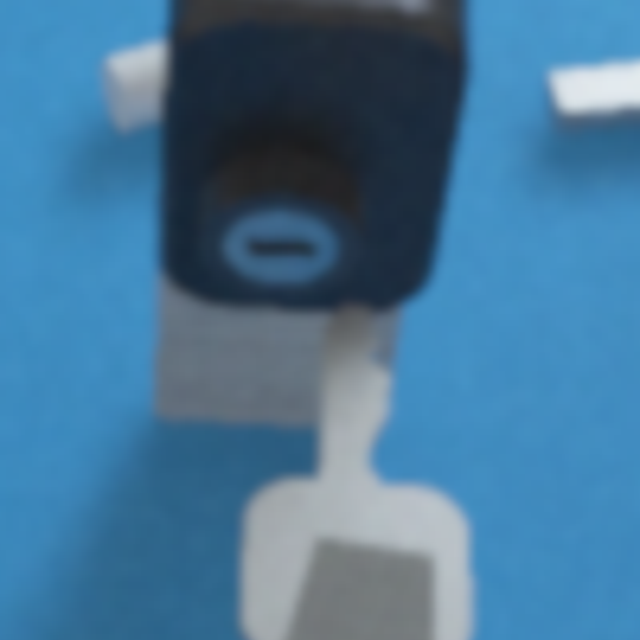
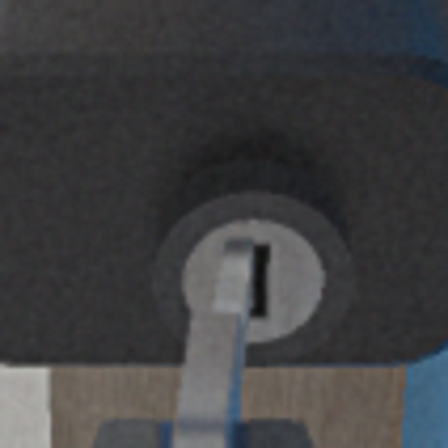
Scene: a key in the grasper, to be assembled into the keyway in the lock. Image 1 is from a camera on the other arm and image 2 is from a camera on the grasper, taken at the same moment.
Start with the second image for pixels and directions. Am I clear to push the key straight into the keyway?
No. Tilt the key's tail end 4° right, pivoting on its tip. Shift the key 1.2 mm right and 9.6 mm away from the camera. Then guide it straight in.
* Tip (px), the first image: [357, 312]
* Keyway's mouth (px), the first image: [280, 247]
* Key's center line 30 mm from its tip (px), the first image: [355, 508]
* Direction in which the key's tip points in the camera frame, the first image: [0.05, -0.75, 0.66]
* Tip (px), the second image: [239, 250]
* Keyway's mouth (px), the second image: [253, 282]
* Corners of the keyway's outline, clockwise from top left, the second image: [237, 243], [269, 243], [268, 319], [236, 319]
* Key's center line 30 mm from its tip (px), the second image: [217, 427]
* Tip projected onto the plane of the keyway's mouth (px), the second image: [238, 197]
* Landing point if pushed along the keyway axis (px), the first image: [357, 244]
